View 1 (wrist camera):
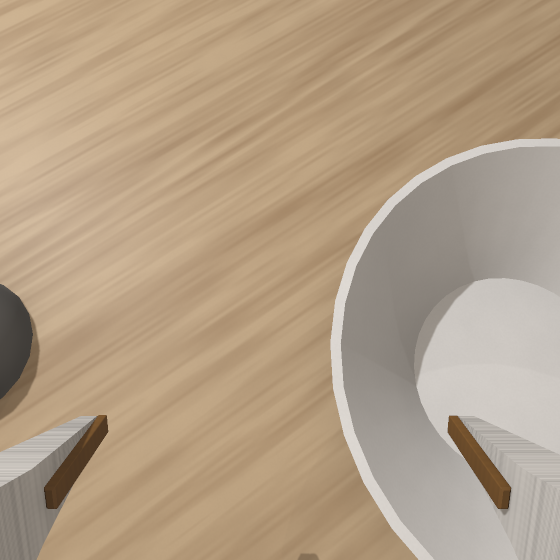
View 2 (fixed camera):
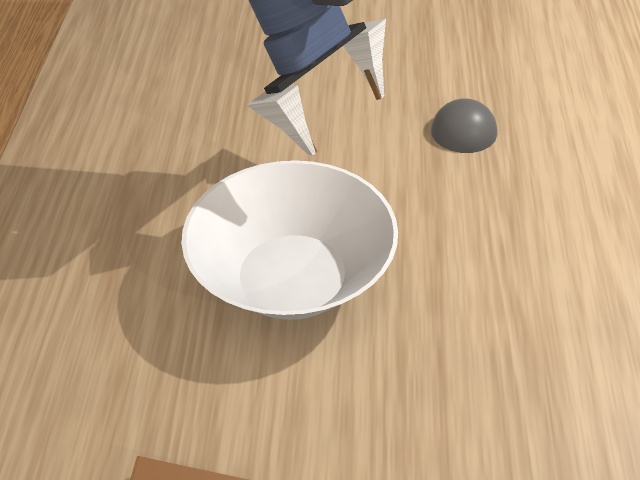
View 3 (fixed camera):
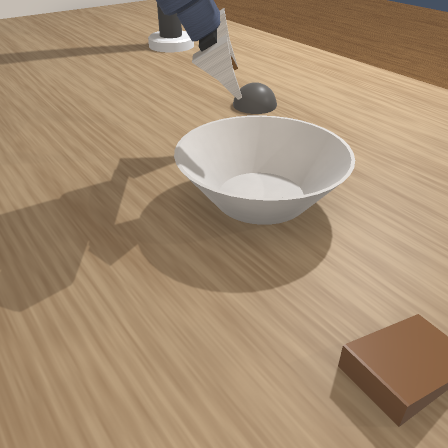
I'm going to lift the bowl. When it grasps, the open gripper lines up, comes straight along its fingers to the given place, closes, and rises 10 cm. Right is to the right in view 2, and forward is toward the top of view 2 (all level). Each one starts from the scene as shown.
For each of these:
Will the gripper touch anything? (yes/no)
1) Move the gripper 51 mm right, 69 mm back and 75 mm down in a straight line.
yes
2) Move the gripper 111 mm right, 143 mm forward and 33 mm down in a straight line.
no
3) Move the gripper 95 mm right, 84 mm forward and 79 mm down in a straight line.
yes
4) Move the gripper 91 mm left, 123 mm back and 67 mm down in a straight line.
yes
